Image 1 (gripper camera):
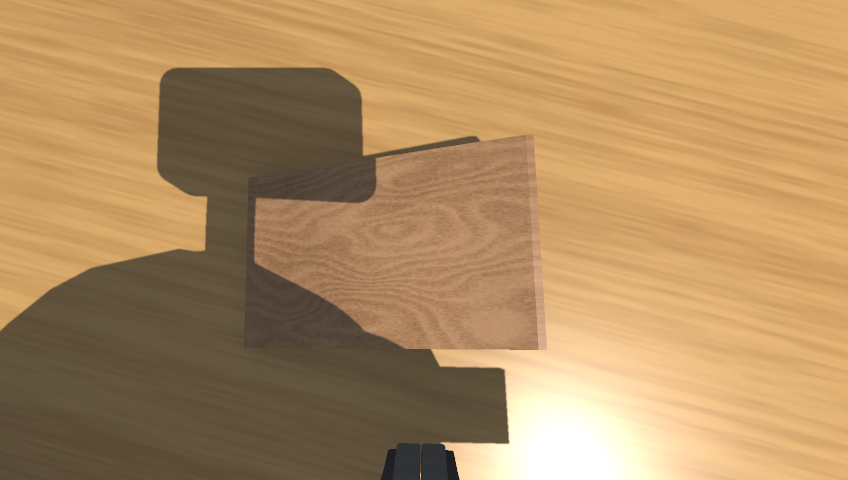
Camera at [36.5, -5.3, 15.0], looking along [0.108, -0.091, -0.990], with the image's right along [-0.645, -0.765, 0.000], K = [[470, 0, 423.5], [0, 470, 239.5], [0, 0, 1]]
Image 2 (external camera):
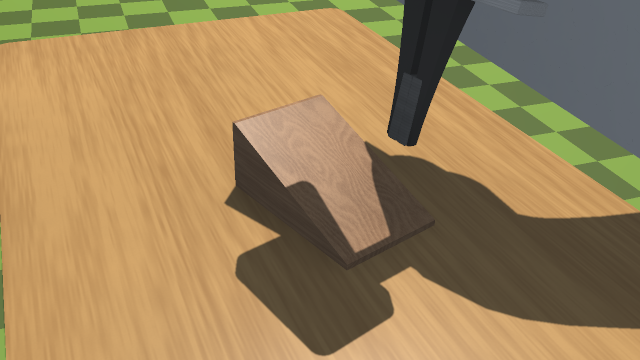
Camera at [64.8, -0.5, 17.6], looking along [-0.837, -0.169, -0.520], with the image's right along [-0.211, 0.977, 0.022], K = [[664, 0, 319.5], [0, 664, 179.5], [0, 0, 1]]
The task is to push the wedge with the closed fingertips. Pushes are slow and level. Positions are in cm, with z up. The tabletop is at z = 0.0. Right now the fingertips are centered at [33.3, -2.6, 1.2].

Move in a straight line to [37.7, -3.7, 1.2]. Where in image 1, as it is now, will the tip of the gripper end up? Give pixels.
[355, 310]

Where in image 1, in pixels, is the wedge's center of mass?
[418, 252]

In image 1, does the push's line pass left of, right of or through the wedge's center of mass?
Left of it

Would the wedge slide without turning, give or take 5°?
No.
